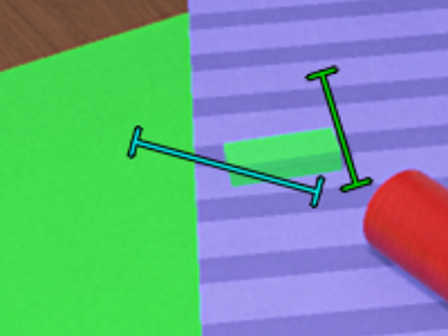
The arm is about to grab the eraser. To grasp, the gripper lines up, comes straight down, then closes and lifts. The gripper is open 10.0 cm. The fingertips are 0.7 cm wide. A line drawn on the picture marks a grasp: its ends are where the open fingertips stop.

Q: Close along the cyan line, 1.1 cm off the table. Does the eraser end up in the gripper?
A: No
